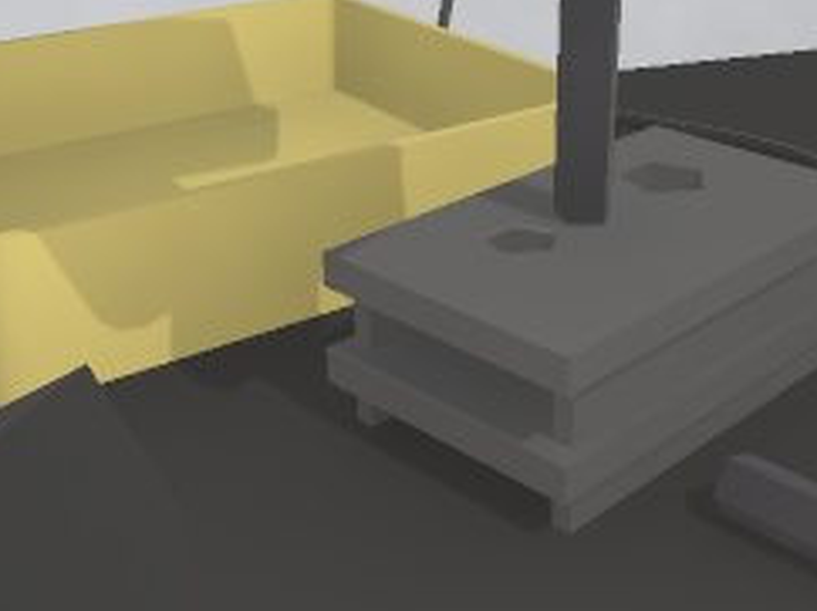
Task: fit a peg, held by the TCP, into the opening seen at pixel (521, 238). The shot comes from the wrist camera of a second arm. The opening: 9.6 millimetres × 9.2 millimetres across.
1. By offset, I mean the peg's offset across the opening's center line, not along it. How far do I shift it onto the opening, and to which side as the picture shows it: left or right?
8 mm to the left

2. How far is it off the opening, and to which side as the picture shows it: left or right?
8 mm to the right

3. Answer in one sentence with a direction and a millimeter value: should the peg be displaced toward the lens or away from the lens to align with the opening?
It should be displaced 8 mm toward the lens.

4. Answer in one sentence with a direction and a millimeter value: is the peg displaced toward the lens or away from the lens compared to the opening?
It is displaced 8 mm away from the lens.

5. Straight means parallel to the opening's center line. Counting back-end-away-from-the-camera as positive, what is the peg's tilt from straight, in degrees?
-7.5 degrees
